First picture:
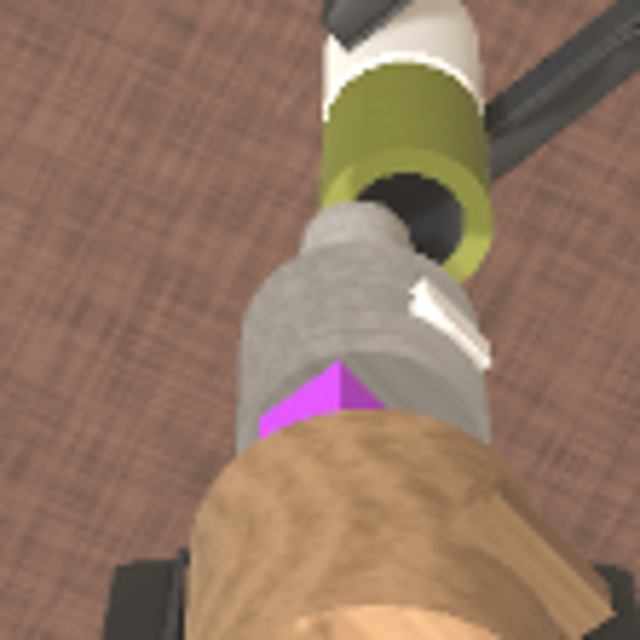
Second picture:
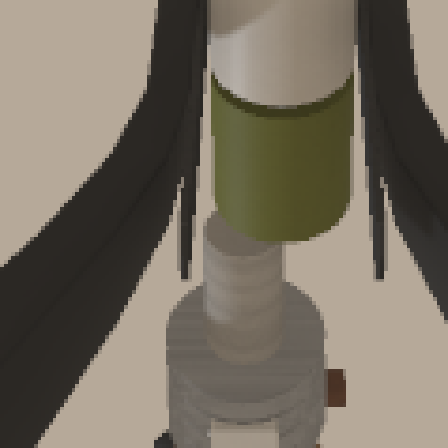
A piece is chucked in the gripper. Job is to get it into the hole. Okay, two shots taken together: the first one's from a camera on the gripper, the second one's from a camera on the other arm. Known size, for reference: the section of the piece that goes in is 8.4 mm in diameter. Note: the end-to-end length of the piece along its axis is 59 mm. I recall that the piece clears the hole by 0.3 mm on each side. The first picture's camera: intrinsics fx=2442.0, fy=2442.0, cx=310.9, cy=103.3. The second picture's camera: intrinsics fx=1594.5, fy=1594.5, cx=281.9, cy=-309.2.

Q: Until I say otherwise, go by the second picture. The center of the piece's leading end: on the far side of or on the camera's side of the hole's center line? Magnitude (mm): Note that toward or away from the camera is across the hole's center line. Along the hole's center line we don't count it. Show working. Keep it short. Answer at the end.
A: The second picture: tip at (243, 228), hole at (282, 191)
The first picture: tip at (356, 246), hole at (405, 224)
Let g be the gap along the axis, d the offset away from the second picture's camera, and s the offset to the right in the second picture
s ≈ -3.9 mm
In the second picture it looks 3.6 mm out along the axis: 0.72 g - 0.7 d - 0.01 s = 3.6
In the first picture it looks 1.6 mm out along the axis: 0.5 g + 0.53 d + 0.69 s = 1.6
Solving: g = 6.7 mm, d = 1.8 mm
=> Far side, 1.8 mm
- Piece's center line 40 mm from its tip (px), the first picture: (368, 563)
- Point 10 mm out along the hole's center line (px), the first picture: (407, 291)
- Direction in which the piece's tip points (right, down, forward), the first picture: [0.00, -0.43, 0.90]
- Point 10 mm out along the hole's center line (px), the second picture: (282, 264)
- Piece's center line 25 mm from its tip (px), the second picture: (246, 404)
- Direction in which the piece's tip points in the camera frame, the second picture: [0.00, -0.91, -0.42]
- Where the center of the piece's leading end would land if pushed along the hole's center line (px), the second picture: (242, 178)
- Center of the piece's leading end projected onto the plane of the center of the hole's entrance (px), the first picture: (356, 203)
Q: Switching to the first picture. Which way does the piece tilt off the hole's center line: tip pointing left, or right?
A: Left
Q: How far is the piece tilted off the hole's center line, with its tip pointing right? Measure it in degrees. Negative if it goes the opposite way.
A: -2
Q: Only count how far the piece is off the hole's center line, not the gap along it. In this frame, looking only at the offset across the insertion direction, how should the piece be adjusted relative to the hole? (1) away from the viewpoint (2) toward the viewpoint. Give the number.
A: 1
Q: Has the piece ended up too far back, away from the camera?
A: No
